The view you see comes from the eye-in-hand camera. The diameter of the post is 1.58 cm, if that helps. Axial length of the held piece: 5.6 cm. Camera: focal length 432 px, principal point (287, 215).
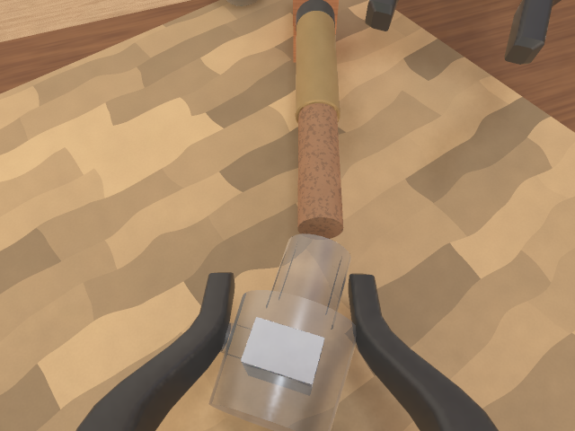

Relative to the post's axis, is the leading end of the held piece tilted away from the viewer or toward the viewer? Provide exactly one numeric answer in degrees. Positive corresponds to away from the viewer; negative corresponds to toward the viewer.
0

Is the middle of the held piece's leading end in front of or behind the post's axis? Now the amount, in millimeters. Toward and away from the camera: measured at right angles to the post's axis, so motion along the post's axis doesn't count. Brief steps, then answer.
Leading end at (319, 250), post at (320, 229)
Gap along the axis ≈ 7.4 mm
Pushed straight on, it lands at (318, 231)
Its miss has a component of 2.6 px away from the viewer
Scale that way ≈ 1.4 px/mm
Offset = 2.6 / 1.4 = 1.9 mm
So: 1.9 mm behind

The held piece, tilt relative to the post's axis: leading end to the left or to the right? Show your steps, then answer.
Leading end at (319, 250)
50 mm back along its center line: (273, 401)
If it were straight, that would be at (322, 409)
The difference has a component of 49.4 px to the left
At about 3.51 px/mm, that's 49.4 / 3.51 = 14.1 mm
Its back end leans asin(14.1 / 50) = 16° that way, so its leading end points to the right
So: Right

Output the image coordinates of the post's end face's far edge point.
(320, 239)

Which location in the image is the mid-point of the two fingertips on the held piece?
(291, 280)

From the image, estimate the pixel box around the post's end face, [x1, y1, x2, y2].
[297, 217, 343, 239]

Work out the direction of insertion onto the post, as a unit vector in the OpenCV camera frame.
[0.02, -0.85, 0.52]

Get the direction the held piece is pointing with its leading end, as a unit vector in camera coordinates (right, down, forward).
[0.30, -0.83, 0.48]

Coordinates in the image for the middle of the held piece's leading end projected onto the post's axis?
(321, 248)
